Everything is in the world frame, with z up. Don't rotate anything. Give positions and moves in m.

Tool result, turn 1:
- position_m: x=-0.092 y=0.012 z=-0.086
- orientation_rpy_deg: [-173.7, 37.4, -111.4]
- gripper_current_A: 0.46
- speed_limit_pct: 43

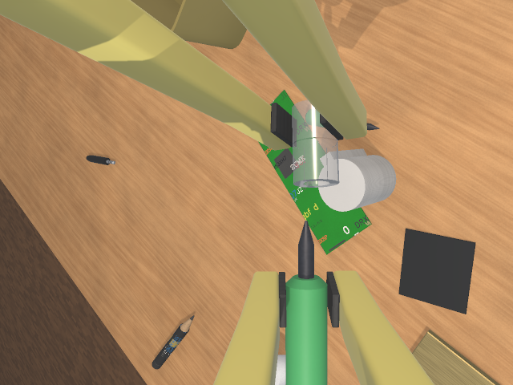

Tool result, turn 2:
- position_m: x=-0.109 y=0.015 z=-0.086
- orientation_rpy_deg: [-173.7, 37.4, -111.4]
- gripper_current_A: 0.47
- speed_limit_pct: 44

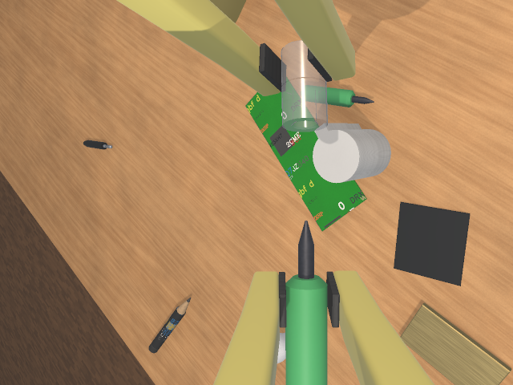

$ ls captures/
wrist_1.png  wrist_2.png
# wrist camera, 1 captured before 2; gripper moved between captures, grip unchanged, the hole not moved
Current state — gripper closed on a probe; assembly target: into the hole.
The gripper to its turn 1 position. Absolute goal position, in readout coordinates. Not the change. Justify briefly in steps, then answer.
Now at x=-0.109 y=0.015 z=-0.086
Move by x=0.017 y=-0.003 z=0.000
x: -0.109 + 0.017 = -0.092
y: 0.015 - 0.003 = 0.012
z: -0.086 + 0.000 = -0.086
Answer: x=-0.092 y=0.012 z=-0.086

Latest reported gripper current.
0.47 A
